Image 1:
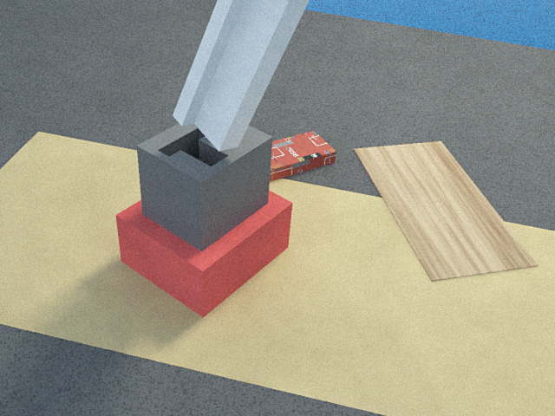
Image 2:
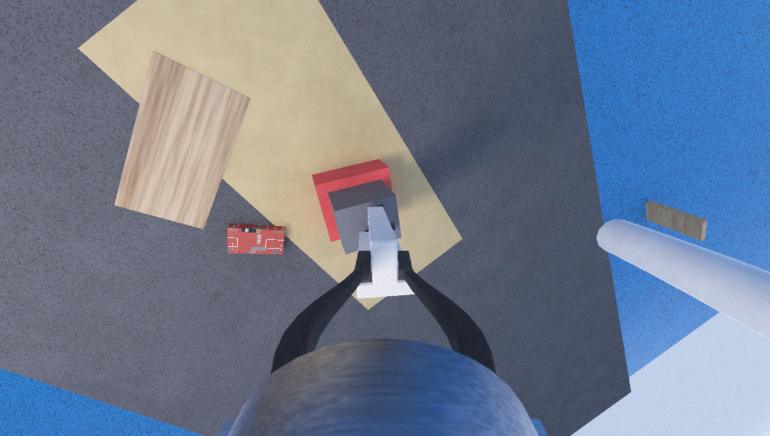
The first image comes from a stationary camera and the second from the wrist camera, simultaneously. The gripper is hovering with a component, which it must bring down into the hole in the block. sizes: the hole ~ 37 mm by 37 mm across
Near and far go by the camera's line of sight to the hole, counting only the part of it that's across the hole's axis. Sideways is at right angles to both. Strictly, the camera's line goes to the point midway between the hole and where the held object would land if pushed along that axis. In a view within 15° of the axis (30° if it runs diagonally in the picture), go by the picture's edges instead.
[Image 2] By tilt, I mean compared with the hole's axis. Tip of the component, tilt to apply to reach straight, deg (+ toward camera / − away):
19°
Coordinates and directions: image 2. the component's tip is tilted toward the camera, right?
no
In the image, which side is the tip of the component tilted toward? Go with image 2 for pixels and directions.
Right
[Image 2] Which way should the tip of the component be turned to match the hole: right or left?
Left
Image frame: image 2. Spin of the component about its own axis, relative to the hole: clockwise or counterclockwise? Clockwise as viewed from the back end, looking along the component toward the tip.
clockwise
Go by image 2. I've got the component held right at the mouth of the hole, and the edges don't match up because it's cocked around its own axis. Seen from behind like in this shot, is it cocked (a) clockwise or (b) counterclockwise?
a
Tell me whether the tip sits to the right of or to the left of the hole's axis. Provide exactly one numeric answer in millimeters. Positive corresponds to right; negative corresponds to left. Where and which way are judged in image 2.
-4.3
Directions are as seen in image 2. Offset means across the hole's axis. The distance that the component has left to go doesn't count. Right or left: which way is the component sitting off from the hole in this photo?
left
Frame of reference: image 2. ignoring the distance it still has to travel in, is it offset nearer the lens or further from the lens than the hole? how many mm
nearer the lens, 6.6 mm
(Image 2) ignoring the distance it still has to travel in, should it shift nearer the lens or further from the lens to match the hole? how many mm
further from the lens, 6.6 mm
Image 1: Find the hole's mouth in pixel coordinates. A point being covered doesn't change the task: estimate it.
(198, 149)
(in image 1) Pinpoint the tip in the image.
(210, 131)
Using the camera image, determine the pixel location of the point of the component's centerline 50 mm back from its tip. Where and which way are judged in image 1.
(239, 67)
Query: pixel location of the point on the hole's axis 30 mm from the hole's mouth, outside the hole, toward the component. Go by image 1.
(198, 109)
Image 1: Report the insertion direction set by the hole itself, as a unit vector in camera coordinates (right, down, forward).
[-0.07, 0.78, 0.62]
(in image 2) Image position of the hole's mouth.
(378, 220)
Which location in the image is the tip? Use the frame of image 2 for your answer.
(375, 223)
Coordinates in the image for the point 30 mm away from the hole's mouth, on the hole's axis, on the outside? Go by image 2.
(386, 232)
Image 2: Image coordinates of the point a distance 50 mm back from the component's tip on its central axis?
(378, 234)
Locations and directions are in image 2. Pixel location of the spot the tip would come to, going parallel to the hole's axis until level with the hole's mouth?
(372, 218)
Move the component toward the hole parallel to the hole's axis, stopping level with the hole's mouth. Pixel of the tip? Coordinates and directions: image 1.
(210, 148)
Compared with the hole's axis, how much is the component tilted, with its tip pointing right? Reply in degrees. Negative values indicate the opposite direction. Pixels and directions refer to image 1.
-19
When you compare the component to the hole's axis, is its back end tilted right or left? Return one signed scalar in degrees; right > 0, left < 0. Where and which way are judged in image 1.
19
